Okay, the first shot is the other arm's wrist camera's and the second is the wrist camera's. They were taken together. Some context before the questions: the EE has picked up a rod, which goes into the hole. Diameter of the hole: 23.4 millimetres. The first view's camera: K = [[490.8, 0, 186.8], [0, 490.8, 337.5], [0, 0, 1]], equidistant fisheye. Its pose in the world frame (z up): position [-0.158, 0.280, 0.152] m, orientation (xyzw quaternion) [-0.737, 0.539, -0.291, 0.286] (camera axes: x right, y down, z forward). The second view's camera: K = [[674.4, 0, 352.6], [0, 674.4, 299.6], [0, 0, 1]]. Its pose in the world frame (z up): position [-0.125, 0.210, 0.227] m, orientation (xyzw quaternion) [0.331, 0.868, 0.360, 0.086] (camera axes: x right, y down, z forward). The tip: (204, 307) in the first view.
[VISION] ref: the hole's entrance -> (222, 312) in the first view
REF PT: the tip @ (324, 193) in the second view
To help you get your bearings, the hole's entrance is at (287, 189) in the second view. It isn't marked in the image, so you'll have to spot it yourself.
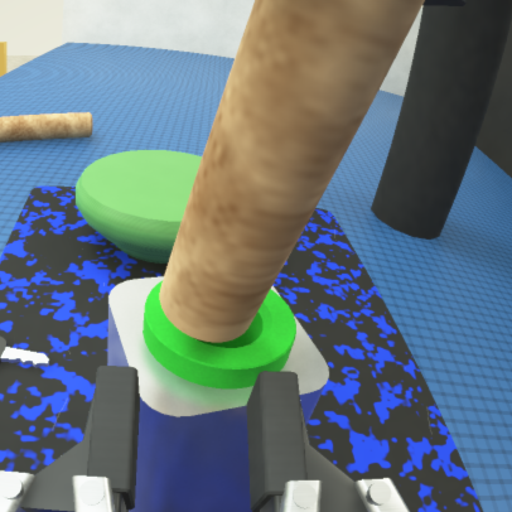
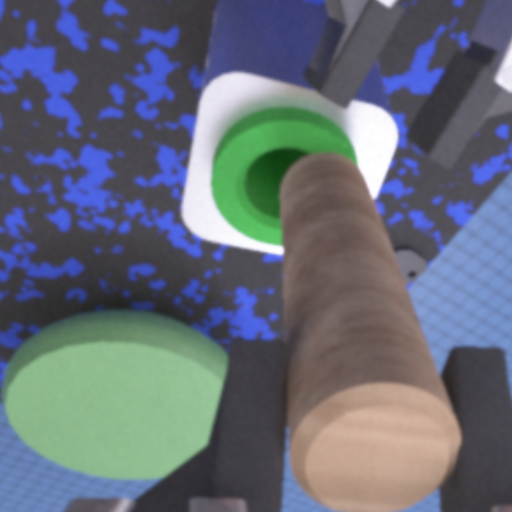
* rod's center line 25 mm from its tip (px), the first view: (237, 232)
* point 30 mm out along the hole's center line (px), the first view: (243, 212)
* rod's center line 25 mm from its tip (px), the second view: (332, 231)
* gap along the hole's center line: 7.8 mm
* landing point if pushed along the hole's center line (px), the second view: (322, 176)
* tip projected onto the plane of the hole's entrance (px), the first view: (200, 331)
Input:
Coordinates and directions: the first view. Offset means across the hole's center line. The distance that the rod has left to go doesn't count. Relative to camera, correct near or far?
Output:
Far
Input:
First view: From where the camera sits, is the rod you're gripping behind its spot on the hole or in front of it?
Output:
In front
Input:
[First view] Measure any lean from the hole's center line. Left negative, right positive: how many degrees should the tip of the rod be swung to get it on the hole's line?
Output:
9°
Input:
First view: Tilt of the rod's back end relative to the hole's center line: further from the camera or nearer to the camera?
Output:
nearer
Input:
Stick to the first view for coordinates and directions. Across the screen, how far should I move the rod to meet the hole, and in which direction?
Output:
4.5 mm to the right
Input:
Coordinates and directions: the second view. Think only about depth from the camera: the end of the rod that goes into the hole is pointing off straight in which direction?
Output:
Away from the camera
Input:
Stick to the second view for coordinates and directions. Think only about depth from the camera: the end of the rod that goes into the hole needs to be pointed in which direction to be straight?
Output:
Toward the camera
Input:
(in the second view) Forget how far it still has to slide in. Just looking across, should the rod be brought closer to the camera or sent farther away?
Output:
farther away
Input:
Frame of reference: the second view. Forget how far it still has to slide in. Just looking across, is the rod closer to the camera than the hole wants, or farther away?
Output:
closer
